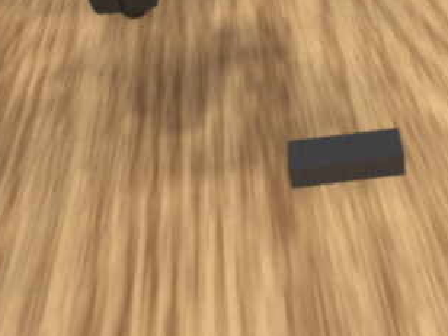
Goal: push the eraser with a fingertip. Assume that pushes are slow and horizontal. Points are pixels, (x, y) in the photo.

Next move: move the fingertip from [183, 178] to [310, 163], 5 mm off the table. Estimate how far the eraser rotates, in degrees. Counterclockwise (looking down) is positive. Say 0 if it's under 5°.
0
